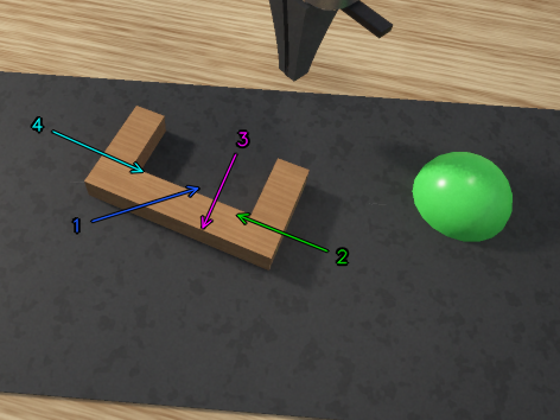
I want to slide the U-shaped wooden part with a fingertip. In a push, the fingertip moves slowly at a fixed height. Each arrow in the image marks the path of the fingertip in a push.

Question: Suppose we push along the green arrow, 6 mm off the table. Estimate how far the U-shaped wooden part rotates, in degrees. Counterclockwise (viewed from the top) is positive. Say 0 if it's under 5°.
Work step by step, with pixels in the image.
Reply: The push goes from (327, 251) to (238, 215).
In the image, it goes mostly left.
The center of mass is at (192, 193).
The push's line passes through the center of mass.
Pushing left, through the center of mass, slides it with almost no turn.
Answer: 0
